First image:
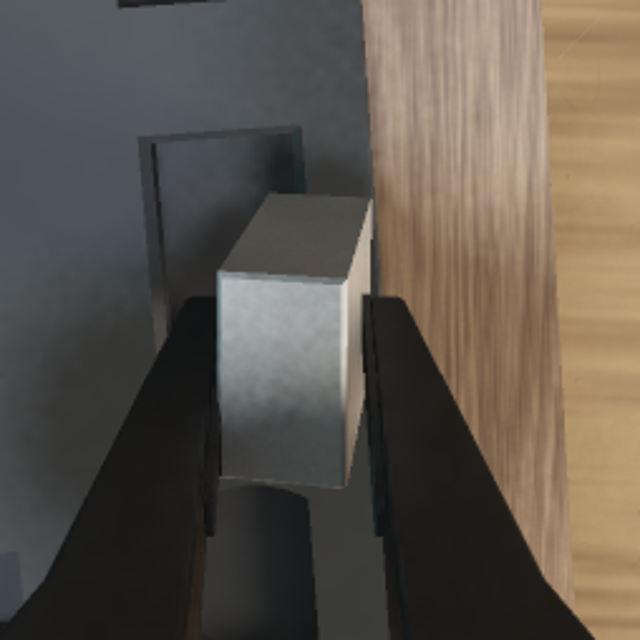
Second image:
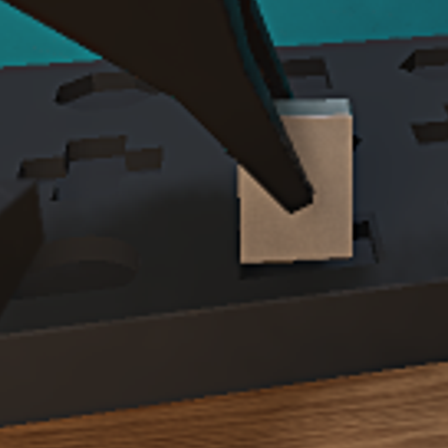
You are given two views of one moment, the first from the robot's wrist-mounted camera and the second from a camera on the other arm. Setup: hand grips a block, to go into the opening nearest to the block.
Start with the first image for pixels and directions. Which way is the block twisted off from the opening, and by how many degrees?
Clockwise, 4°
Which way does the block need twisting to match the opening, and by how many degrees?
Counterclockwise, 4°
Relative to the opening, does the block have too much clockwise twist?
Yes.
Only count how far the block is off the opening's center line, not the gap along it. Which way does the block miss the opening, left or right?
right
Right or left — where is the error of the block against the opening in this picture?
Right
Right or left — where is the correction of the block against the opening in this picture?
Left
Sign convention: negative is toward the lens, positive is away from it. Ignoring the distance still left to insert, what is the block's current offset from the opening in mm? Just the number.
2
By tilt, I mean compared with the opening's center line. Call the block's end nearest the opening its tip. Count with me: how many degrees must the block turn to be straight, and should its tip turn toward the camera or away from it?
2 degrees, toward the camera.
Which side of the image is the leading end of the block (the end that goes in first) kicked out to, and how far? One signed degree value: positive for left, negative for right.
-9°
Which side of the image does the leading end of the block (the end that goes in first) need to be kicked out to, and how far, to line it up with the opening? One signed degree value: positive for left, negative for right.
9°
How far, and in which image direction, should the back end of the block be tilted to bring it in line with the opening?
9° to the right
